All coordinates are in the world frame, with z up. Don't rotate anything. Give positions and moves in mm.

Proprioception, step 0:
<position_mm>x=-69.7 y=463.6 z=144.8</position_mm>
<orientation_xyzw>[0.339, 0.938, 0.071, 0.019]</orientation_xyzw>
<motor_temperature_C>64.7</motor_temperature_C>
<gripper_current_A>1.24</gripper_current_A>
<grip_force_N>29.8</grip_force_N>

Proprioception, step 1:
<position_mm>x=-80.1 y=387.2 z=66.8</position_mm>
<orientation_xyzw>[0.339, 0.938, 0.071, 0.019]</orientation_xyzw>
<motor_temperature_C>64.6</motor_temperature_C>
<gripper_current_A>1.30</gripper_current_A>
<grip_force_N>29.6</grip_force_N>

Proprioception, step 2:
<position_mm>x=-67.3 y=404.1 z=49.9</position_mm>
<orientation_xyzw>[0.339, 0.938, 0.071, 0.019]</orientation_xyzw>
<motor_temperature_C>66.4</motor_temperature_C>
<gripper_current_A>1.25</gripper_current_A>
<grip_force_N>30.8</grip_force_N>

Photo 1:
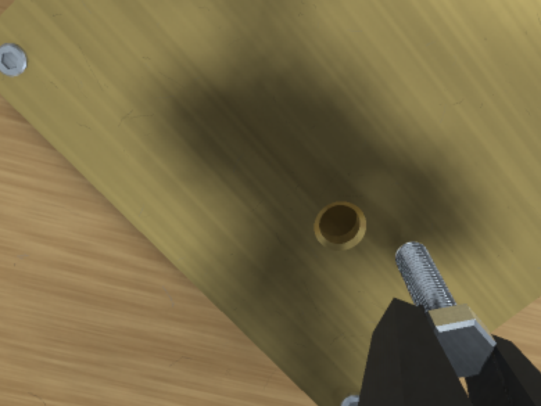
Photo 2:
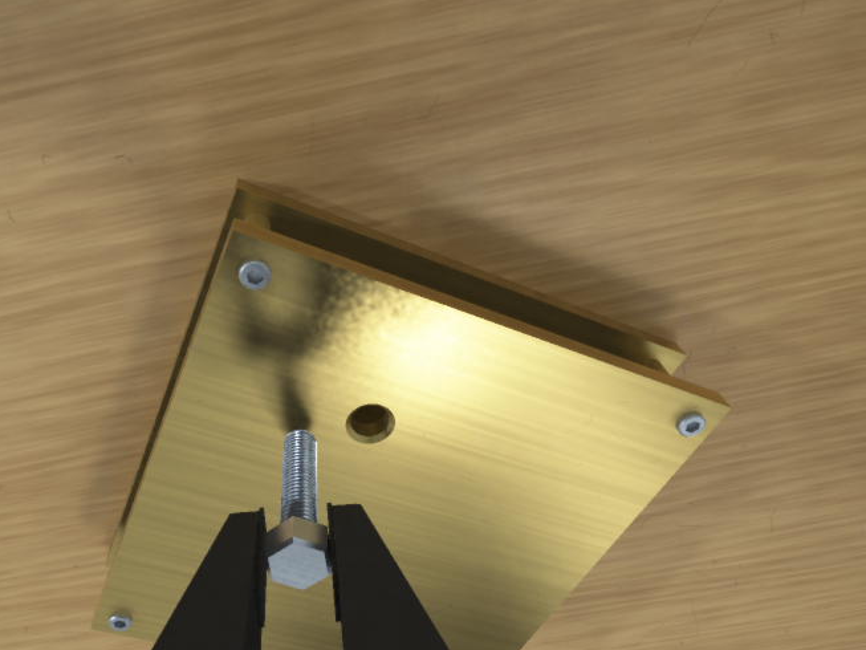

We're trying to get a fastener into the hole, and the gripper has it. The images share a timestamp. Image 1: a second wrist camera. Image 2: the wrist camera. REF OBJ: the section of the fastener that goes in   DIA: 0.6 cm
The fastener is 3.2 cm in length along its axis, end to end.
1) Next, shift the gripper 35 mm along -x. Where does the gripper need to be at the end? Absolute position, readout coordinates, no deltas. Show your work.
Now at x=-67.3 y=404.1 z=49.9
Move by x=-35.0 y=0.0 z=0.0
x: -67.3 - 35.0 = -102.3
y: 404.1 + 0.0 = 404.1
z: 49.9 + 0.0 = 49.9
So: x=-102.3 y=404.1 z=49.9
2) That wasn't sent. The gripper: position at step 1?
x=-80.1 y=387.2 z=66.8
